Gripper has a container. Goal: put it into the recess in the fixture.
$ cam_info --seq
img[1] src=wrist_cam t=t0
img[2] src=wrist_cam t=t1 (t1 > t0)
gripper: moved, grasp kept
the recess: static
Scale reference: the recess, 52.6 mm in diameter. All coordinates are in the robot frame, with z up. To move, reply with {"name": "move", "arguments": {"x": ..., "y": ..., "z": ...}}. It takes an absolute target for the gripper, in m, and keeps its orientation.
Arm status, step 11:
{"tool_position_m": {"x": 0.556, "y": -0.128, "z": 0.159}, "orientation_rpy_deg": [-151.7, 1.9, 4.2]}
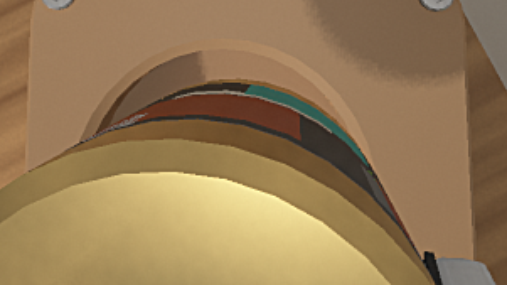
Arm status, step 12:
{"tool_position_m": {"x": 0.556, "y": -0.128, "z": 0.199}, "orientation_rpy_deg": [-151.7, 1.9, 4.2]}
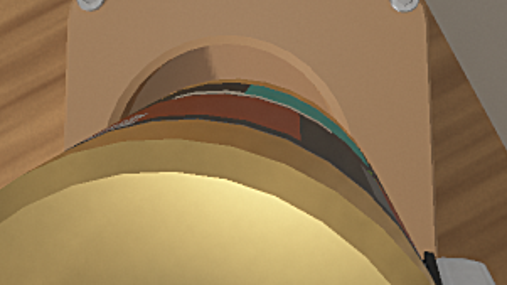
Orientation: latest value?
[-151.7, 1.9, 4.2]

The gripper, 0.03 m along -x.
{"name": "move", "arguments": {"x": 0.526, "y": -0.128, "z": 0.199}}

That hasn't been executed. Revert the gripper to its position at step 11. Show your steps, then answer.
Now at {"x": 0.556, "y": -0.128, "z": 0.199}
Move by {"x": 0.000, "y": 0.000, "z": -0.040}
x: 0.556 + 0.000 = 0.556
y: -0.128 + 0.000 = -0.128
z: 0.199 - 0.040 = 0.159
Final answer: {"name": "move", "arguments": {"x": 0.556, "y": -0.128, "z": 0.159}}
